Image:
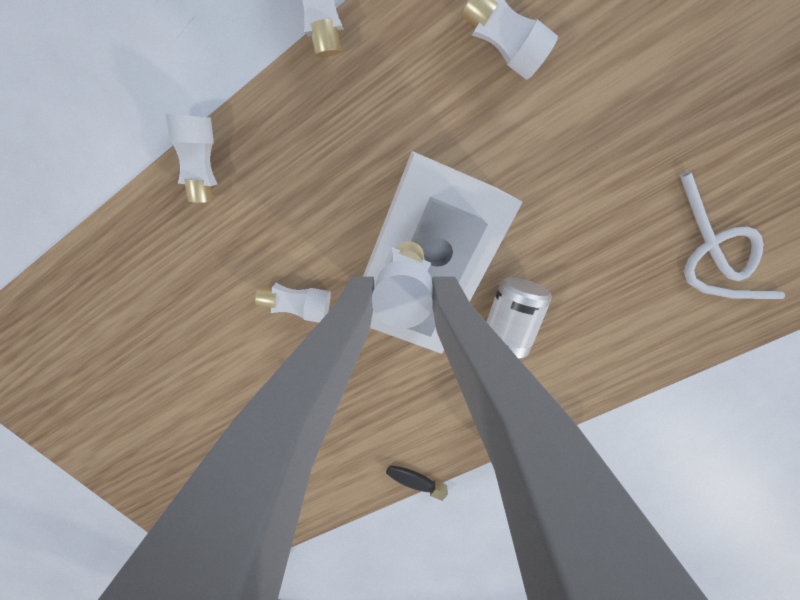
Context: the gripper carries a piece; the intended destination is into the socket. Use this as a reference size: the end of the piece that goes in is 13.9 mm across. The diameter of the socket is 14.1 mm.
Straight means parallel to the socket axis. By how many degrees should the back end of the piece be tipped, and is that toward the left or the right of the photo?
5°, toward the right.

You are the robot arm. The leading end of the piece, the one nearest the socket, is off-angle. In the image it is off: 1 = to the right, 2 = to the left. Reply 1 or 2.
1

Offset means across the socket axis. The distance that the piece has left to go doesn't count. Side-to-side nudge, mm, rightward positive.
13.9 mm

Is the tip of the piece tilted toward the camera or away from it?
toward
